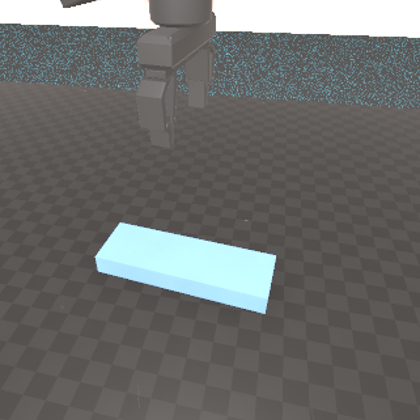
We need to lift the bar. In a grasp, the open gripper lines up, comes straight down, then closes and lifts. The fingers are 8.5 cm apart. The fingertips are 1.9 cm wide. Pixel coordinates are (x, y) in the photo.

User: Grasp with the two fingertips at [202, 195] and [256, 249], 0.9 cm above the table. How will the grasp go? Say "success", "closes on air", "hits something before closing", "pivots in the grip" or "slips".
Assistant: hits something before closing
